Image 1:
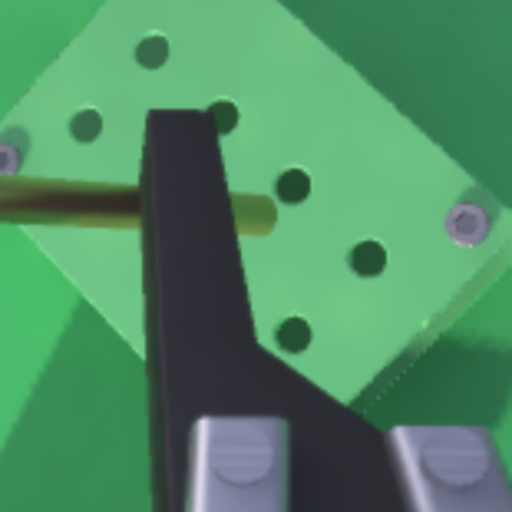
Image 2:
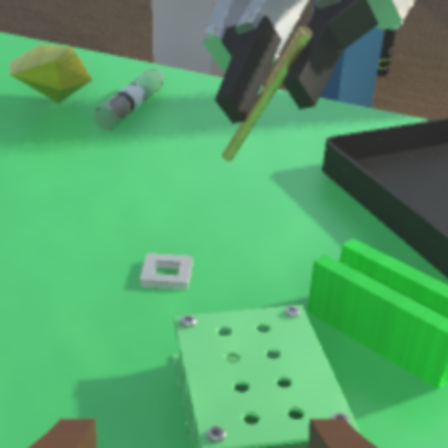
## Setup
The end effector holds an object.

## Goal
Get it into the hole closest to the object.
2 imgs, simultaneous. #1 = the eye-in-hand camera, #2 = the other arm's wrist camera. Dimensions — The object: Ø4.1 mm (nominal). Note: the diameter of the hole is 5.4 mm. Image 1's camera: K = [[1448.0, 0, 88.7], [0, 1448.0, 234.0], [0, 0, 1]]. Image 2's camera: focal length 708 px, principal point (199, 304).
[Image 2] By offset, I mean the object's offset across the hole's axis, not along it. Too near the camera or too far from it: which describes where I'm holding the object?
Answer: Too far from it.

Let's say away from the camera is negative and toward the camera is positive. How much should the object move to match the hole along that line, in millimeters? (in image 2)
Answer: +3.4 mm

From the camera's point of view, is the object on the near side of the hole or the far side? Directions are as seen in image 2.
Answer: The far side.

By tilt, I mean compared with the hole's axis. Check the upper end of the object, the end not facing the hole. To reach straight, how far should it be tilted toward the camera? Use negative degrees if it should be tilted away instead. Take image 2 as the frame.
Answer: -14°

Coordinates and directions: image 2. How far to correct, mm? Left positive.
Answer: -2.0 mm

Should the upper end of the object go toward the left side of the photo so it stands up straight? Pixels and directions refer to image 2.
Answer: Yes

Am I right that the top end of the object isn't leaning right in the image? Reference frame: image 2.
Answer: No
